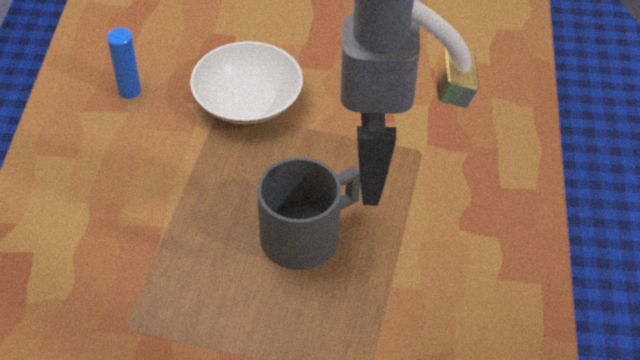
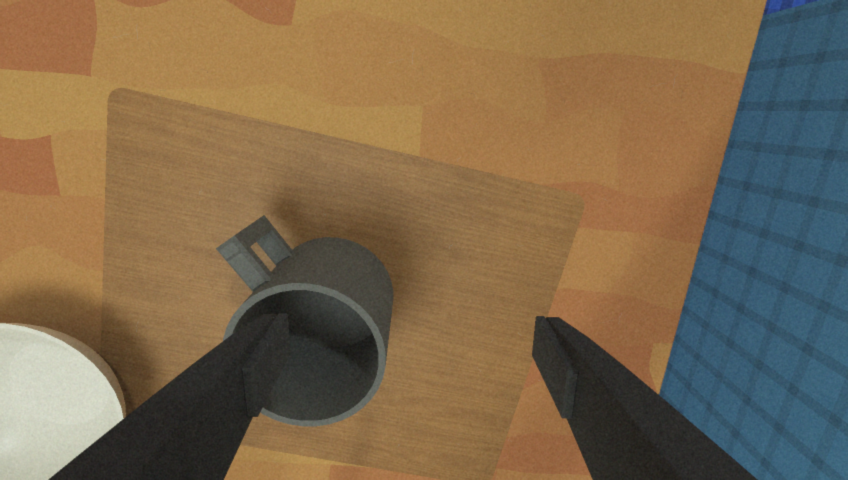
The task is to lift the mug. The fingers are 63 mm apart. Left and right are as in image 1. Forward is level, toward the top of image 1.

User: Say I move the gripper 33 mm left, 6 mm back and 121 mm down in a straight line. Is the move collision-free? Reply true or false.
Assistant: false
